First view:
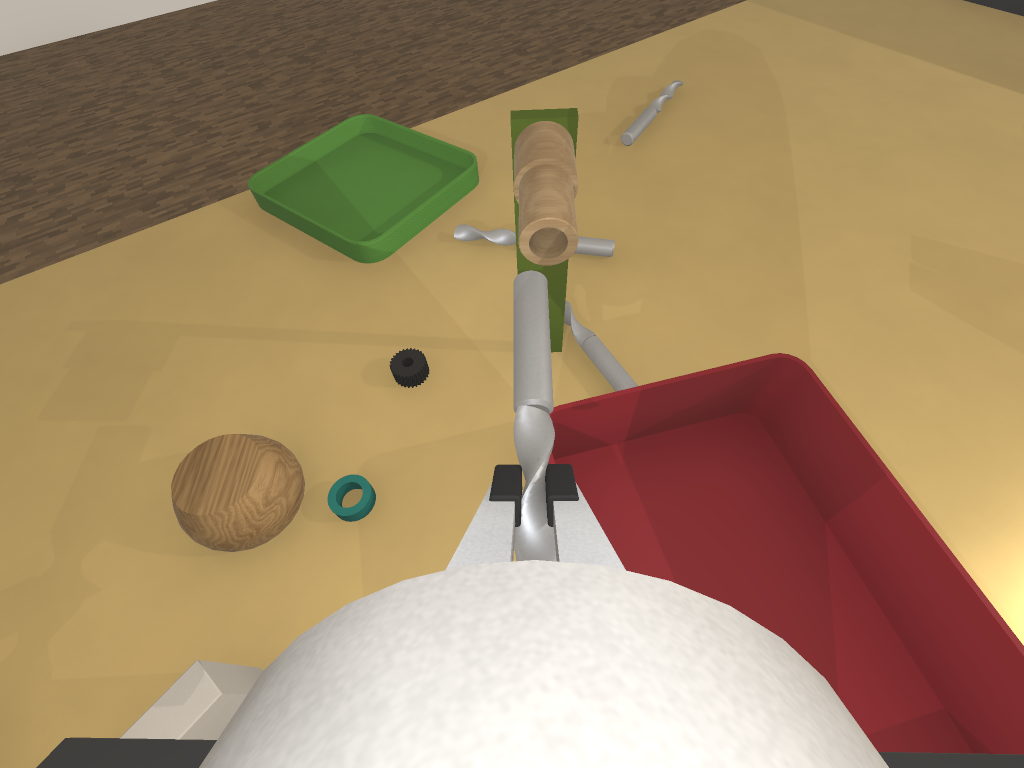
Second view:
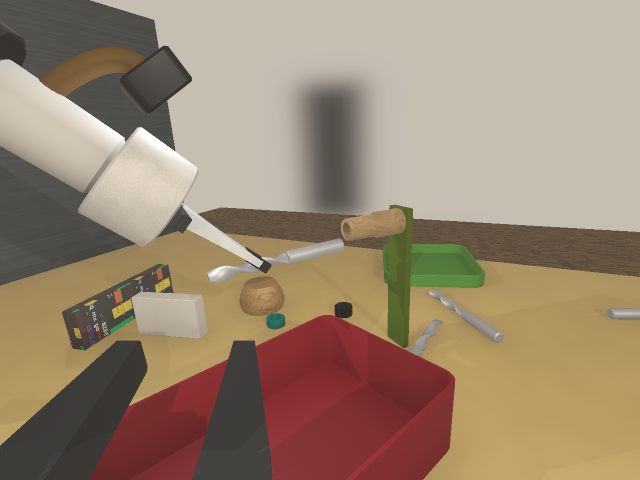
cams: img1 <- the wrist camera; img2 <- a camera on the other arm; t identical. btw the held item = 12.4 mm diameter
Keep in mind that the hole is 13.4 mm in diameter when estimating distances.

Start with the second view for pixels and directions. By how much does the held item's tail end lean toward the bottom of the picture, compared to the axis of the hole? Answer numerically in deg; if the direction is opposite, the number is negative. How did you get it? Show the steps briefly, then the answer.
Leading end at (341, 244)
50 mm back along its center line: (292, 256)
If it were straight, that would be at (292, 254)
The difference has a component of 2.4 px toward the bottom of the picture
At about 1.14 px/mm, that's 2.4 / 1.14 = 2.1 mm
Its tail end leans asin(2.1 / 50) = 2° that way, so its leading end points toward the top of the picture
Answer: 2

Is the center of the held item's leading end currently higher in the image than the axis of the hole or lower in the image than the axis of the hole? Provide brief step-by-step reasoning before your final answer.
Leading end at (341, 244), hole at (346, 229)
Gap along the axis ≈ 1.9 mm
Pushed straight in, it lands at (343, 244)
Its miss has a component of 13.5 px toward the bottom of the picture
Scale that way ≈ 1.09 px/mm
Offset = 13.5 / 1.09 = 12.4 mm
Answer: Lower

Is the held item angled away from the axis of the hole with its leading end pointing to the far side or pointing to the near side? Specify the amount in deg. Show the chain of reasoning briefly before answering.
If it were straight, the held item would be seen about 61° from end-on
It's seen about 62° from end-on
Its tail end leans 62 - 61 = 1° to the far side, so its leading end points to the near side
Answer: Near side, 1°

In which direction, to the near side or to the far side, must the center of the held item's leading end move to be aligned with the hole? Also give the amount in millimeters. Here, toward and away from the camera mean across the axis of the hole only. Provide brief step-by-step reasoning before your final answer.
The second view: leading end at (341, 244), hole at (346, 229)
The first view: leading end at (530, 280), hole at (548, 243)
Let g be the gap along the axis, d the offset away from the second view's camera, and s the offset downward in the second view
s ≈ 12.4 mm
In the second view it looks 6.9 mm out along the axis: 0.87 g + 0.5 d - 0.01 s = 6.9
In the first view it looks -7.3 mm across the axis (right is positive): -0.97 d + 0.26 s = -7.3
Solving: g = 1.8 mm, d = 10.8 mm
Answer: Near side, 10.8 mm

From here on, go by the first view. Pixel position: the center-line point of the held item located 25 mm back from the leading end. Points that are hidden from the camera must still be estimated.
(531, 334)

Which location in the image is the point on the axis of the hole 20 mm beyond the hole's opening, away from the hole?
(550, 284)

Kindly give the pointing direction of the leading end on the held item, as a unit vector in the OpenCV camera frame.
[0.00, -0.85, 0.53]

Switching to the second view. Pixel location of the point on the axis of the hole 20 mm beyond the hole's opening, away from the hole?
(327, 233)

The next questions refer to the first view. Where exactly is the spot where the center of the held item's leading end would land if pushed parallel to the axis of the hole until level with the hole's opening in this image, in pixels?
(530, 276)
